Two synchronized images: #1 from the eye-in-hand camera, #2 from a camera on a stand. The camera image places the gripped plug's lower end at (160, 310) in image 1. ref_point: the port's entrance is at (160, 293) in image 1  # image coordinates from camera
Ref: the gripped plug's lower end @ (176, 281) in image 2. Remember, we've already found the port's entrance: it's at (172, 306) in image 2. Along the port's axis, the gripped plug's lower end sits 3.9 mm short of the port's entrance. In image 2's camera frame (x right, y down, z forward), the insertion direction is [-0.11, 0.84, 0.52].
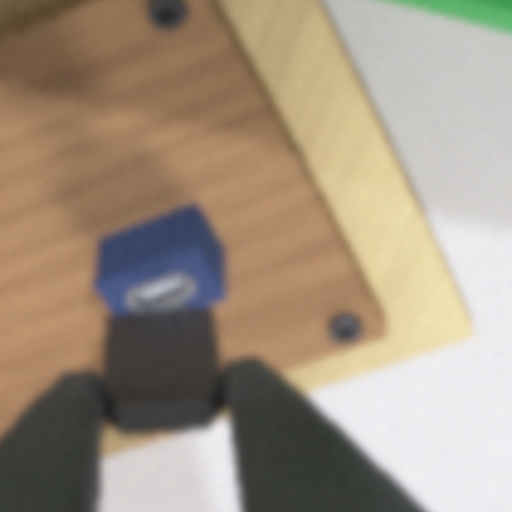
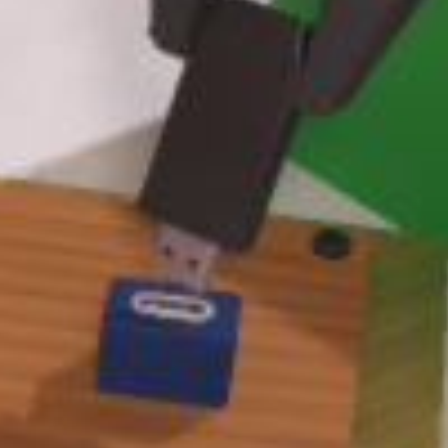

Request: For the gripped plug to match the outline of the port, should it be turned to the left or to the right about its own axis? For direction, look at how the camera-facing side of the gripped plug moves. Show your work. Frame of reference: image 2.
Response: Across its tip, its midline runs from (148, 268) to (204, 293)
Matched to the port, that would run from (145, 270) to (207, 291)
So it's rolled about 22° to the left
Final answer: Right
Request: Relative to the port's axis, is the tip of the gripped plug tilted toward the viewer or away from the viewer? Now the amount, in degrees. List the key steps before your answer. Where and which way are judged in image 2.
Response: If it were straight, the gripped plug would be seen about 57° from end-on
It's seen about 75° from end-on
Its back end leans 75 - 57 = 18° away from the viewer, so its tip points toward the viewer
Final answer: 18° toward
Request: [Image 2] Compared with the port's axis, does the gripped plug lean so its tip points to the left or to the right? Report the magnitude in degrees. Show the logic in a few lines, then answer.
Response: Tip at (176, 281)
30 mm back along its center line: (253, 58)
If it were straight, that would be at (198, 72)
The difference has a component of 54.2 px to the right
At about 8.24 px/mm, that's 54.2 / 8.24 = 6.6 mm
Its back end leans asin(6.6 / 30) = 13° that way, so its tip points to the left
Final answer: 13° left
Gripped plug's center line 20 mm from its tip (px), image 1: (162, 364)
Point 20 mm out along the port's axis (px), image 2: (186, 171)
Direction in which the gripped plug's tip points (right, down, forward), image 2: [-0.33, 0.92, 0.23]
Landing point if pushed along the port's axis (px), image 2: (173, 306)
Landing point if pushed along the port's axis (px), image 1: (161, 292)
